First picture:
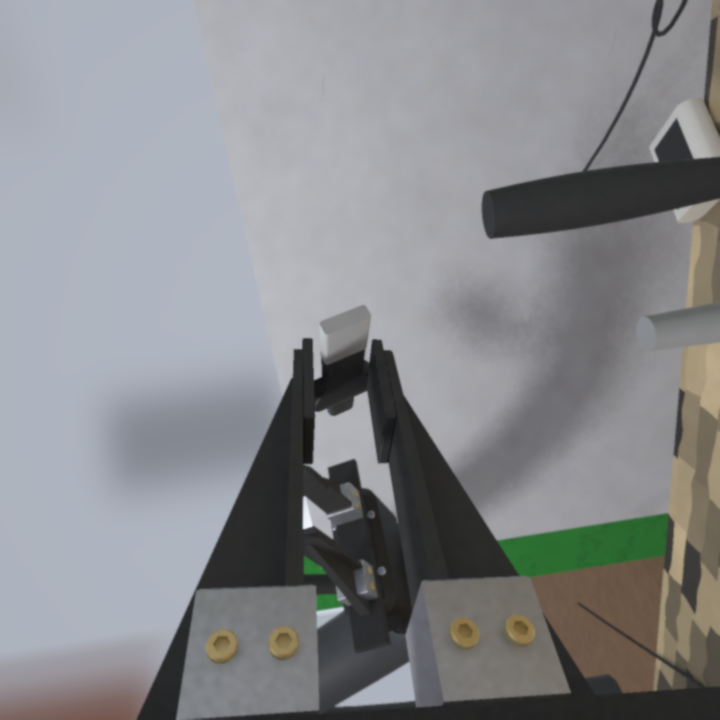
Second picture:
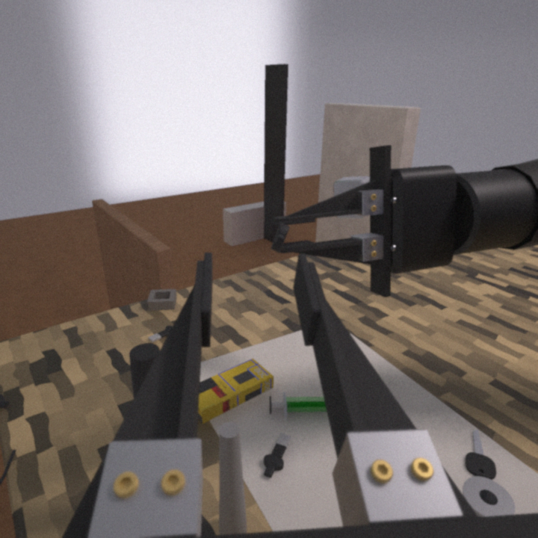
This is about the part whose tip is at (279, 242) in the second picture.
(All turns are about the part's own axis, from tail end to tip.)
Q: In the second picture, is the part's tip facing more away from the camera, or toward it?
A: Toward
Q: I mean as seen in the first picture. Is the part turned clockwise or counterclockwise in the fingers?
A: Counterclockwise
